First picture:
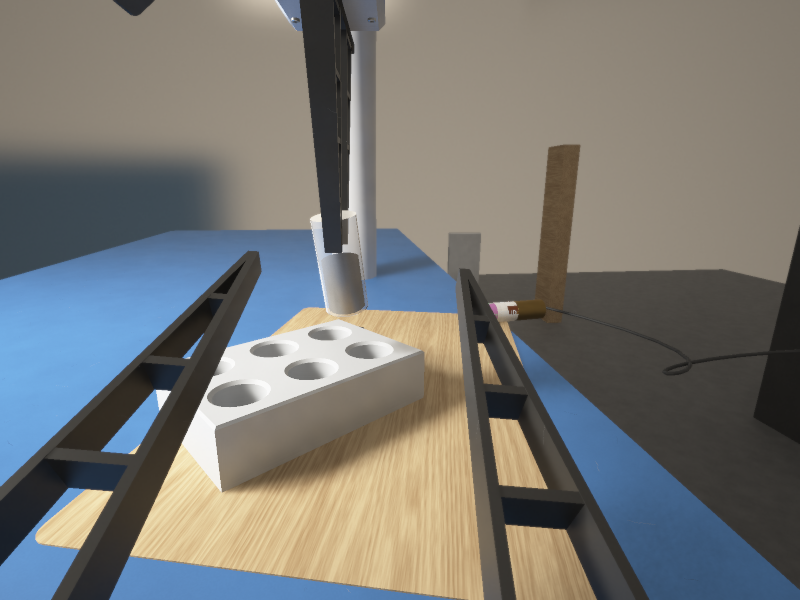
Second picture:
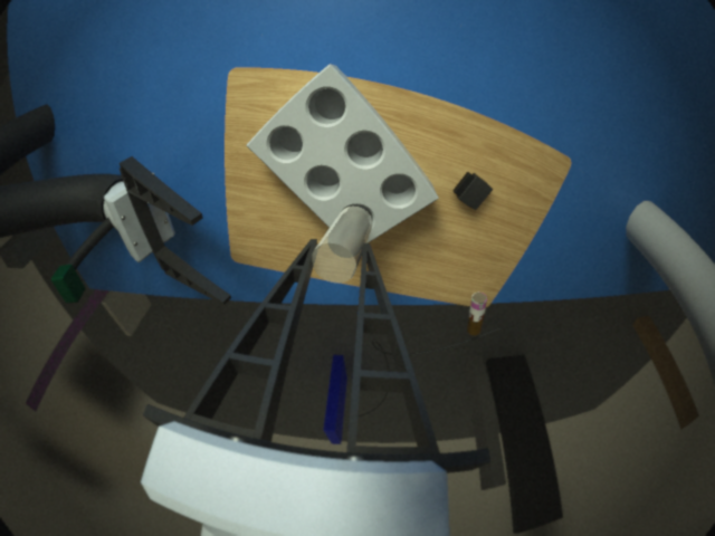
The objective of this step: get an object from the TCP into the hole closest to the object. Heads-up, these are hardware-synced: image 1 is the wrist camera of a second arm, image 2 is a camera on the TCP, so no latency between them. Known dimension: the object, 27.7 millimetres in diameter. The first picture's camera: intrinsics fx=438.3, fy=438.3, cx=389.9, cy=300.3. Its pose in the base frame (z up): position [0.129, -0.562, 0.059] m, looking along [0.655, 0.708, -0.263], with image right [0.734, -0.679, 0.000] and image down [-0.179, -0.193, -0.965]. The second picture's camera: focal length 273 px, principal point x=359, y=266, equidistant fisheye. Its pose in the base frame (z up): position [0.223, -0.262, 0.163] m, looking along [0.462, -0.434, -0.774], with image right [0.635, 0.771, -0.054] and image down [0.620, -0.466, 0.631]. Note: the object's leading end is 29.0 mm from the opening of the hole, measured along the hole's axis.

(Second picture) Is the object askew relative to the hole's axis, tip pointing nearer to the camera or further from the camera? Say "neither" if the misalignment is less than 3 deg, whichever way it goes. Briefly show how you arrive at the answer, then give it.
Tip at x=355, y=222
50 mm back along its center line: x=338, y=254
If it were straight, that would be at x=350, y=262
The difference has a component of 5.7 px nearer to the camera
At about 1.26 px/mm, that's 5.7 / 1.26 = 4.5 mm
Its rear end leans asin(4.5 / 50) = 5° that way, so its tip points further from the camera
So: Further
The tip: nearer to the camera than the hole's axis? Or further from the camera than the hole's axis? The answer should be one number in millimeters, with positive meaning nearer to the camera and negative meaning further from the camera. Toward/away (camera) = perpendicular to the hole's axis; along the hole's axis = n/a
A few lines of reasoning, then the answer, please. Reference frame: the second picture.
The second picture: tip at x=355, y=222, hole at x=357, y=219
The first picture: tip at x=347, y=308, hole at x=369, y=349
Let g be the gap along the axis, d the offset away from the second picture's camera, and s the offset to the right in the second picture
s ≈ -1.3 mm
In the second picture it looks 2.2 mm out along the axis: 0.49 g + 0.87 d = 2.2
In the first picture it looks 27.0 mm out along the axis: 0.93 g - 0.04 d + 0.37 s = 27.0
Solving: g = 29.0 mm, d = -13.8 mm
So: 13.8
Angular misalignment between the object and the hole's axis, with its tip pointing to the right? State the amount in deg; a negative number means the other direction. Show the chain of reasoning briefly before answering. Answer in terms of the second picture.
Tip at x=355, y=222
50 mm back along its center line: x=338, y=254
If it were straight, that would be at x=350, y=262
The difference has a component of 12.4 px to the left
At about 1.59 px/mm, that's 12.4 / 1.59 = 7.8 mm
Its rear end leans asin(7.8 / 50) = 9° that way, so its tip points to the right
So: 9
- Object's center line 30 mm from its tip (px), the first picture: x=340, y=265
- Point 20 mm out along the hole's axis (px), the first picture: x=368, y=321
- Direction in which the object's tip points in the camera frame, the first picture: [0.10, 0.91, 0.40]
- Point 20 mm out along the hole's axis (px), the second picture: x=355, y=231
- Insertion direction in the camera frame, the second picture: [0.05, -0.63, 0.77]
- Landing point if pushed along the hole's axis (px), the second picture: x=357, y=205
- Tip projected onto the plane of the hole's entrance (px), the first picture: x=348, y=349
